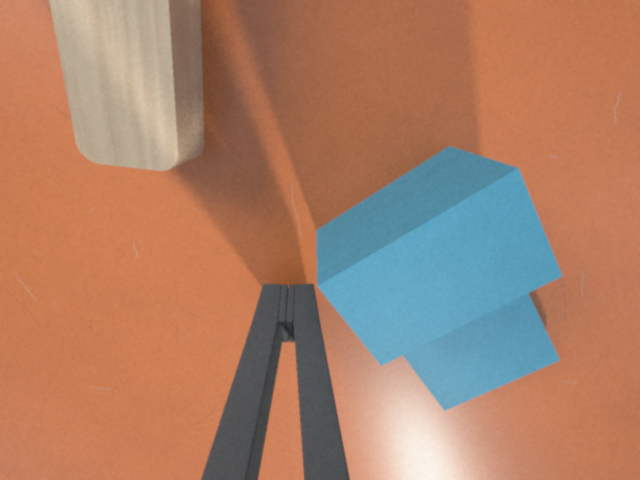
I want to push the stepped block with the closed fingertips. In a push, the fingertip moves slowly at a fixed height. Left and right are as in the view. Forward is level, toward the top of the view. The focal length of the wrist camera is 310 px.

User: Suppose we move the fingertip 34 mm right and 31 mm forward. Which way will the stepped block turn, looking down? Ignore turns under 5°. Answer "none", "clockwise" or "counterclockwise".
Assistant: clockwise
